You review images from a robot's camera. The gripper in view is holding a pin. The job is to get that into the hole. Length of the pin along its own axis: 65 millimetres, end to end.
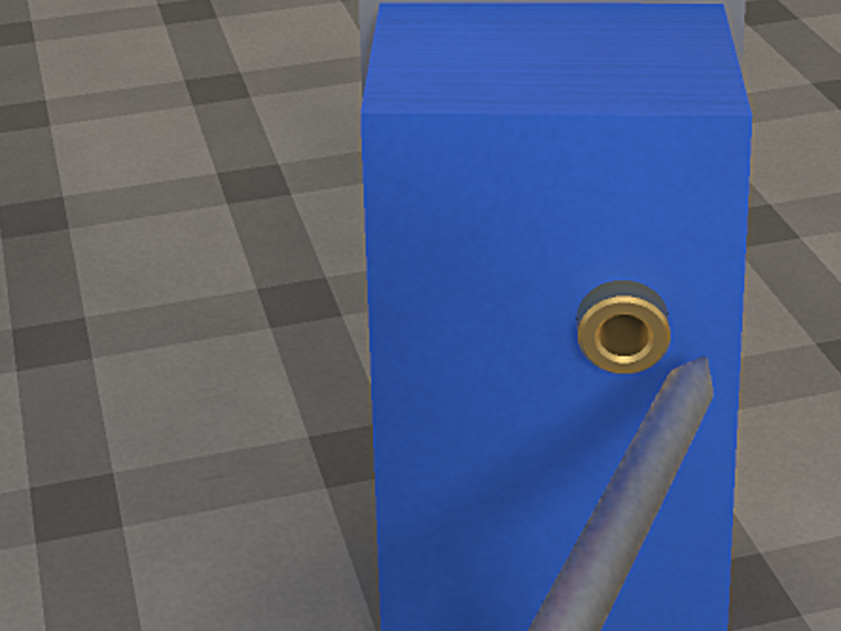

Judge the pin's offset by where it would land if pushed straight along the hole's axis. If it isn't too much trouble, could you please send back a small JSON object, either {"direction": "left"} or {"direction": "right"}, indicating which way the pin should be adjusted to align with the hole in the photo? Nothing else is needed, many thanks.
{"direction": "left"}
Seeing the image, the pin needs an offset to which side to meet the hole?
The left
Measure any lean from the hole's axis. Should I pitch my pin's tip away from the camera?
No.
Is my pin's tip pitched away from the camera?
Yes.
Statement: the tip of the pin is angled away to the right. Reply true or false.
true
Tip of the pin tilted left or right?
Right
